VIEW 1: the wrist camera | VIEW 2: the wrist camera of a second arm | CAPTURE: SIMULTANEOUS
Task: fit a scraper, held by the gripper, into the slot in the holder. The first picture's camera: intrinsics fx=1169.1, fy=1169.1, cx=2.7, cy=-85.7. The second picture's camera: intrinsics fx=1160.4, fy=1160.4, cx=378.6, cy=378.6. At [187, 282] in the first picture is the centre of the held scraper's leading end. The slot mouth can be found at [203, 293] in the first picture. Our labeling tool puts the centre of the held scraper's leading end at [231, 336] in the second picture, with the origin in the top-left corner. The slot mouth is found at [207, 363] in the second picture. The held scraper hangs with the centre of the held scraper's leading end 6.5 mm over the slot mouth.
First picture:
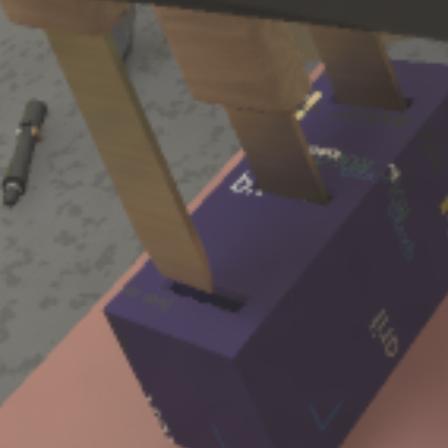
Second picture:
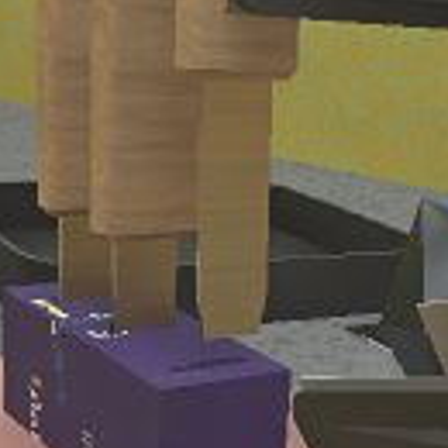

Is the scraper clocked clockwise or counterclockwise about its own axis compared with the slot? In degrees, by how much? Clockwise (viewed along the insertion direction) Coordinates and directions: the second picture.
Clockwise, 3.0°

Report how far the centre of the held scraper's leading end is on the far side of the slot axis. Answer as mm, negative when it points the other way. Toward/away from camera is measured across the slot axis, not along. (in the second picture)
-1.9

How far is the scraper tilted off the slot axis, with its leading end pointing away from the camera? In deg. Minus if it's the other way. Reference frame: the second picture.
-1.3
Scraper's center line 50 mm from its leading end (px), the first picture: [68, 14]
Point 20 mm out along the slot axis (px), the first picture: [158, 197]
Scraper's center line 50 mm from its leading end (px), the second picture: [237, 72]
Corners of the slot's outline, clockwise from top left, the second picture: [169, 366], [237, 357], [243, 360], [175, 370]
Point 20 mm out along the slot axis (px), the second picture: [211, 265]
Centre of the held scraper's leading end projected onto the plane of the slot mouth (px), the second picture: [229, 367]
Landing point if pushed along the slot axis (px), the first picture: [202, 313]

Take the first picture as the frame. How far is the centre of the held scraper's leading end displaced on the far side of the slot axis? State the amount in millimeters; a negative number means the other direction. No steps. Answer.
-4.5

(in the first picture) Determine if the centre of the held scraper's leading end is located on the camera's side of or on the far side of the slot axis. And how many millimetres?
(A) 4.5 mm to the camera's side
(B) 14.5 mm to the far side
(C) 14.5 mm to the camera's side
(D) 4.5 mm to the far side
A
